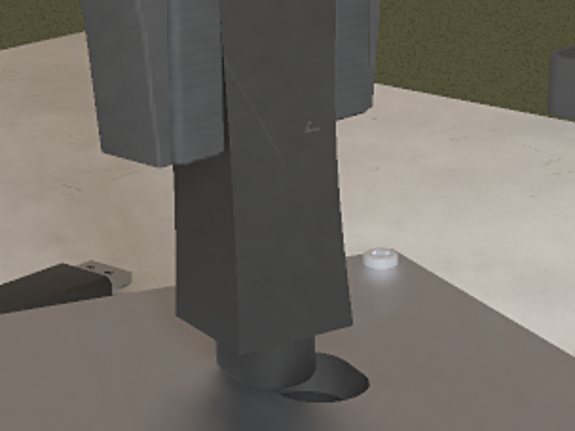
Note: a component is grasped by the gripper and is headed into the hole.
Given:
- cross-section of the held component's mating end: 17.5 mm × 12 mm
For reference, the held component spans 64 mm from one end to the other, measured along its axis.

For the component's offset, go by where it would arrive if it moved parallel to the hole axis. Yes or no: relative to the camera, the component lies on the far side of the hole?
Yes
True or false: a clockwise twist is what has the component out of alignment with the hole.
False
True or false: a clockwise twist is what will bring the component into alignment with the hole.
True
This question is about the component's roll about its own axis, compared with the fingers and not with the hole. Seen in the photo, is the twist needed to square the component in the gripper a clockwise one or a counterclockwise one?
It's a counterclockwise twist.
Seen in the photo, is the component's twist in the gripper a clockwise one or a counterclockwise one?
It's a clockwise twist.
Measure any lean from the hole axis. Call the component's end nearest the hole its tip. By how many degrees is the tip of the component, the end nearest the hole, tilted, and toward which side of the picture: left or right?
2° to the right
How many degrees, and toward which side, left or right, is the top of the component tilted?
2 degrees, left
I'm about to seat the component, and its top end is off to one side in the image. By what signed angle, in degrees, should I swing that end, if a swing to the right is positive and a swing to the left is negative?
2°
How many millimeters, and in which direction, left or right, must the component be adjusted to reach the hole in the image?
6.7 mm, right
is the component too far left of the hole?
yes
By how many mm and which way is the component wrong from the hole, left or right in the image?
6.7 mm left
